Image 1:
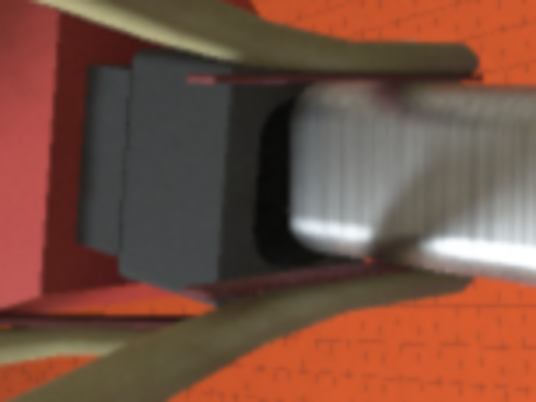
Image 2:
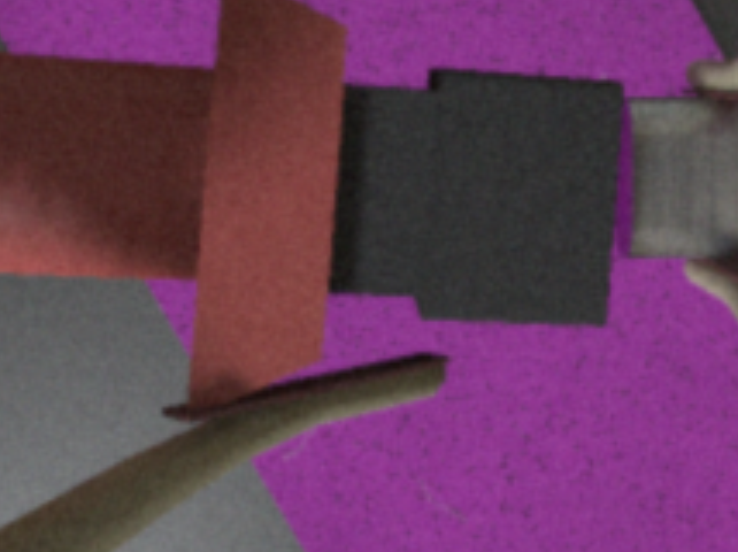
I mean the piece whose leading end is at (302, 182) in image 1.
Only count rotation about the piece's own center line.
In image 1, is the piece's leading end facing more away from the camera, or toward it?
Toward
